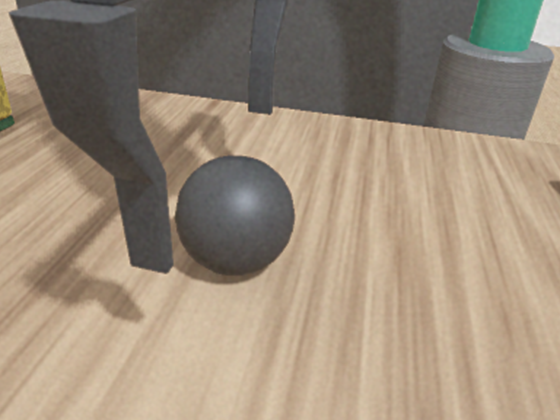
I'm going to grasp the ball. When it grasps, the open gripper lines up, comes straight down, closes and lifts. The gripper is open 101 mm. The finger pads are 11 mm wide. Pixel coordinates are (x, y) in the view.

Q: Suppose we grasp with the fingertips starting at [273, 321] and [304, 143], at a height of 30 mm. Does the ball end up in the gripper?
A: No.
